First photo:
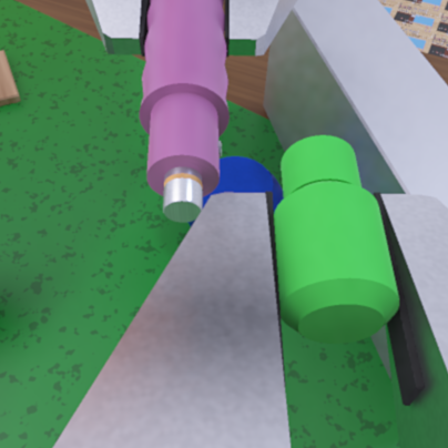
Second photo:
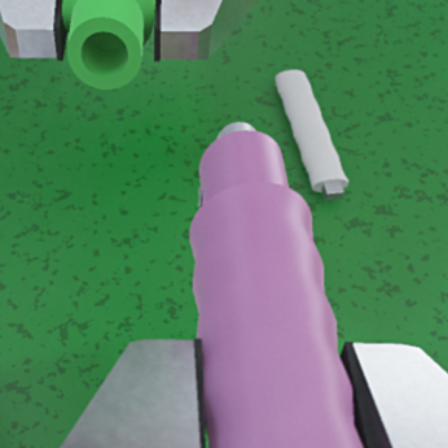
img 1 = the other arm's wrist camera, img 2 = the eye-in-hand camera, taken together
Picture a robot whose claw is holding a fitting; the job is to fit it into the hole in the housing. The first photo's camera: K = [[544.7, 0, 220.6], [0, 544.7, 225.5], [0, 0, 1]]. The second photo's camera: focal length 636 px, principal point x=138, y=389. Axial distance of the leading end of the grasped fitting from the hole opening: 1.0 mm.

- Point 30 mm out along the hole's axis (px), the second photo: x=88, y=221
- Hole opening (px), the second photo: x=104, y=55
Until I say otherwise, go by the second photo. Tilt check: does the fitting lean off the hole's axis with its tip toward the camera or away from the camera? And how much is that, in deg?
Away, 4 degrees
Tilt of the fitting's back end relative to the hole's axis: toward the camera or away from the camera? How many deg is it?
Toward, 4 degrees
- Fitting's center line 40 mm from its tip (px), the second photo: x=268, y=358
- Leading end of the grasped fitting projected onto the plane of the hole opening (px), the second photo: x=236, y=135
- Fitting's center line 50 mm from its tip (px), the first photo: x=186, y=10
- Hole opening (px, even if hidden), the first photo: x=317, y=162
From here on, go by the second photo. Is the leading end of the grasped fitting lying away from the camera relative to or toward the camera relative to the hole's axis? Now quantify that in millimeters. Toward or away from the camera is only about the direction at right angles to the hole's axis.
Away, 12.6 mm
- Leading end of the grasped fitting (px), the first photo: x=182, y=211
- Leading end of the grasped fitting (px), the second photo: x=236, y=140
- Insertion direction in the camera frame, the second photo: [0.03, -0.86, 0.52]
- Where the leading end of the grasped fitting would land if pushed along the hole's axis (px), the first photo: x=182, y=216
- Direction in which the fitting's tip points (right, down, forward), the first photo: [0.02, 0.83, -0.55]
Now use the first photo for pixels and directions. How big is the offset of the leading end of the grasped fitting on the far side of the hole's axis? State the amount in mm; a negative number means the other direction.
+10.7
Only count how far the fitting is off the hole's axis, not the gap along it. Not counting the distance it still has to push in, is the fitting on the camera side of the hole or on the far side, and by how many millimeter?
On the far side, 10.7 mm.
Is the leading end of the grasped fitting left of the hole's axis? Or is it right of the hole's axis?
Left
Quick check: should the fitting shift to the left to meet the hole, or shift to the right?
It should shift to the right.
